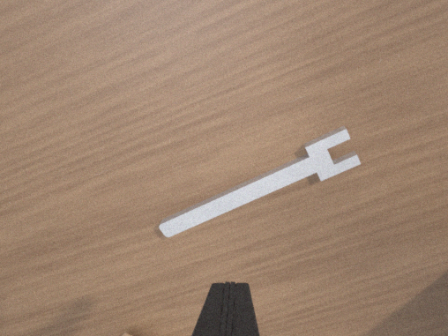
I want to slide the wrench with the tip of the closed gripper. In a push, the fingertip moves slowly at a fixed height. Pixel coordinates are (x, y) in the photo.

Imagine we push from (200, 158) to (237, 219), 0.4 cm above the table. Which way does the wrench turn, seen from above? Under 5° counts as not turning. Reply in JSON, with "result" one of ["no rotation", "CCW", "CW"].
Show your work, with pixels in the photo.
In the photo, it goes mostly down.
The center of mass is at (260, 185).
The push's line passes left of the center of mass.
Pushing down, left of the center of mass, turns it counterclockwise.
Answer: {"result": "CCW"}
